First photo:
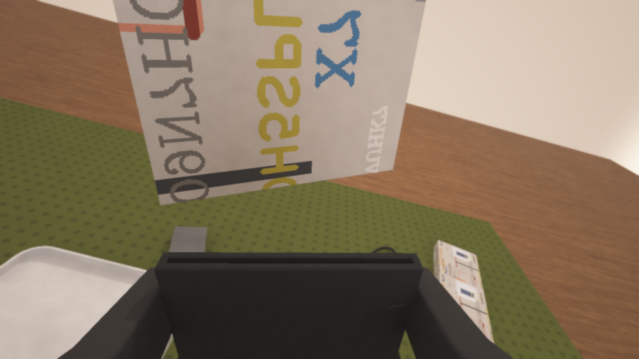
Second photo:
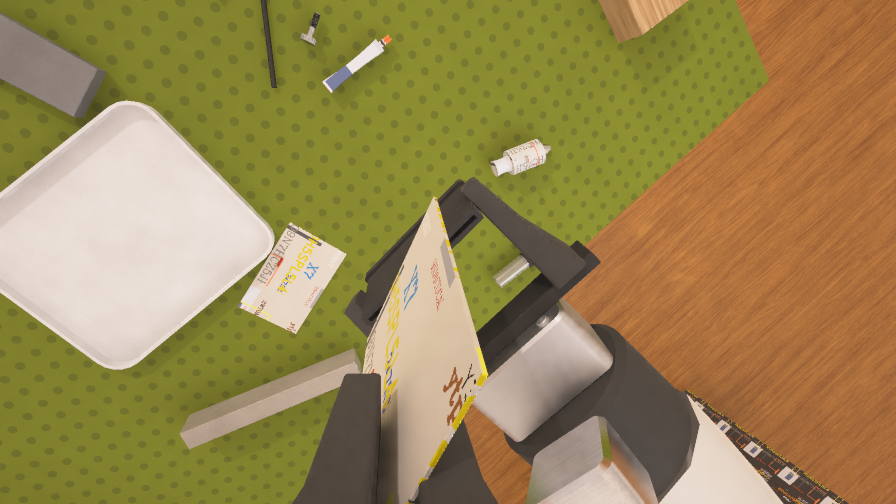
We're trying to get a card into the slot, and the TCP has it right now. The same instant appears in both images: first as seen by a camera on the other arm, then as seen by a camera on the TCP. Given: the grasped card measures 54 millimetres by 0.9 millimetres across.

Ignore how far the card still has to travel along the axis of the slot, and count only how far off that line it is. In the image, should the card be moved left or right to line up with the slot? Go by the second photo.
Right

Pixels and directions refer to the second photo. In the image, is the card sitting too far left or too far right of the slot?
Left

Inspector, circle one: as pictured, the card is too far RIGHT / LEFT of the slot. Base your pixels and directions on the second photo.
Left

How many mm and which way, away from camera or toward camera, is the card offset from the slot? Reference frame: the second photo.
5.9 mm toward the camera.

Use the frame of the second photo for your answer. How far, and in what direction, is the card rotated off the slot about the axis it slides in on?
19.3 degrees counterclockwise

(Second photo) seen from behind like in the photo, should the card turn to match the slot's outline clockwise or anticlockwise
clockwise

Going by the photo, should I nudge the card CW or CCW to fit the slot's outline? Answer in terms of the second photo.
Nudge it 19.3° CW.

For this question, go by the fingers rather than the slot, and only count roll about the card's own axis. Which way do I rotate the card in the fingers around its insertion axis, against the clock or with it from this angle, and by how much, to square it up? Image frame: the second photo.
Against the clock, 21.9°

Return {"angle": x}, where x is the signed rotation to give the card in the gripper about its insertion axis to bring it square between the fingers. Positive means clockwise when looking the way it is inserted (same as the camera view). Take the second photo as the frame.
{"angle": -21.9}
